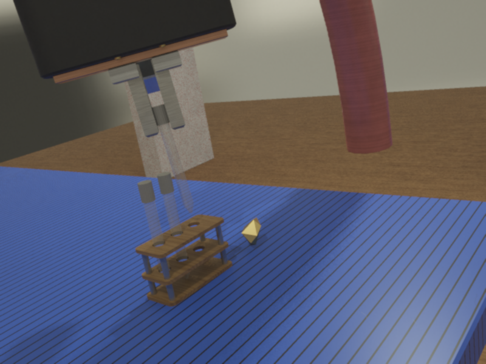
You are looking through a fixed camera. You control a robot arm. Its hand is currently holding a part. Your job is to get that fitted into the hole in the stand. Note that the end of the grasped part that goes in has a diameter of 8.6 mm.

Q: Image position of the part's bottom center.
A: (191, 212)
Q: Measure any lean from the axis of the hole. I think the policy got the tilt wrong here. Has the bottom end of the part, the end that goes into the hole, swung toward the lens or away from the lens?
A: toward
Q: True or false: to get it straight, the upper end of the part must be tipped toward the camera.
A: True
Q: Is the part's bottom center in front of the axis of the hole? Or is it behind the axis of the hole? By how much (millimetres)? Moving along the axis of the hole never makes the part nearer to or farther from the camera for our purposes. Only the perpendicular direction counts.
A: Can't tell exactly from this view: probably between 8 mm in front and 3 mm behind. I'd look again from closer, or from another side.
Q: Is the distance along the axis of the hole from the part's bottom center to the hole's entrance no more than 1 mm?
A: No
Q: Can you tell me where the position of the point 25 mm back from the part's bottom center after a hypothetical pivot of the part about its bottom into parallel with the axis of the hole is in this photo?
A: (185, 184)
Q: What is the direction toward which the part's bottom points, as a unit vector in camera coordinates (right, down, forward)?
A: [0.26, 0.94, 0.22]
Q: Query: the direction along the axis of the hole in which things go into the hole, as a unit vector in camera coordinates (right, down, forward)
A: [0.16, 0.95, 0.28]
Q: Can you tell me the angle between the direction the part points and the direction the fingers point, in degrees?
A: 0°
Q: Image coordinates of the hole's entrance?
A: (193, 224)
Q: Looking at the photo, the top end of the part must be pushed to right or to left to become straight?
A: right
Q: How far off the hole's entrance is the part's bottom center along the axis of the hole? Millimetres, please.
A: 10 mm
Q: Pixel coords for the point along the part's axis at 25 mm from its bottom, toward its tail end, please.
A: (182, 184)
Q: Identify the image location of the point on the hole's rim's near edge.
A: (194, 226)
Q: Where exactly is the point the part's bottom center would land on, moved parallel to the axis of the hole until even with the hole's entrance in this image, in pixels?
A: (193, 224)
